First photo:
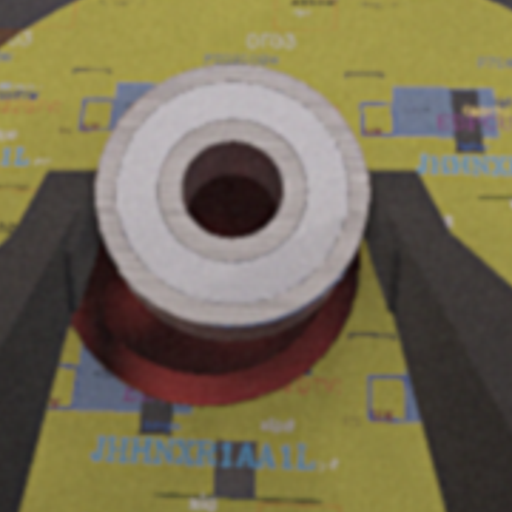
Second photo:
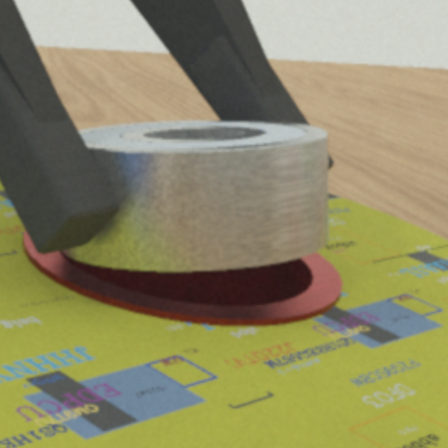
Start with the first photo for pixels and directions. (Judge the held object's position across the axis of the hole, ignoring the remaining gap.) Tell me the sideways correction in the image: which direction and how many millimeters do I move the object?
Left, 5 mm
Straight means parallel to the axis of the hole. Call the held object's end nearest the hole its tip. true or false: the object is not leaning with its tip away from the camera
false
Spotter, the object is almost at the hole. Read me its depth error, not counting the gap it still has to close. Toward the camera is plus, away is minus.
-5 mm
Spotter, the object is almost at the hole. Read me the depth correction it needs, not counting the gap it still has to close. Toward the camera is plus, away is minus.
+5 mm
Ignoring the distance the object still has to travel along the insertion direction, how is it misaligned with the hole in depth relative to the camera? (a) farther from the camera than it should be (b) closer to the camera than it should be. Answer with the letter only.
a
